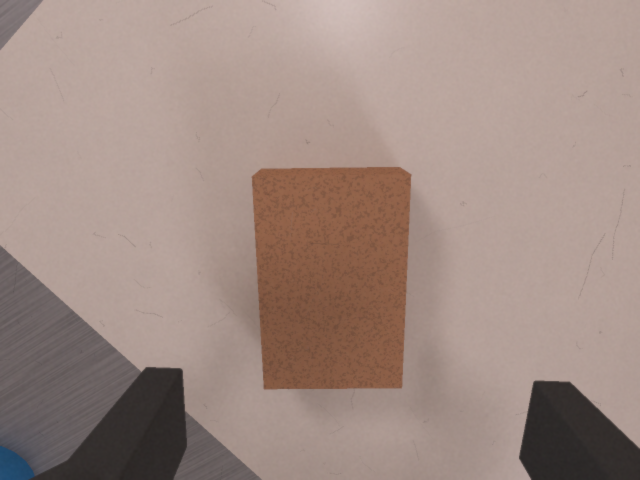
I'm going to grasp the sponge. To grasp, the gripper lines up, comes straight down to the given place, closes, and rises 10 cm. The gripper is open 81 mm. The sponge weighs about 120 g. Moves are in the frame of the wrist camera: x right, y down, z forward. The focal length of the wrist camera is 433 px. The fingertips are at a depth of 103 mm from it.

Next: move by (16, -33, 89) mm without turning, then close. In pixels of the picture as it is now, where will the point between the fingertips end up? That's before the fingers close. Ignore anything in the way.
(374, 258)

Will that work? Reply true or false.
false
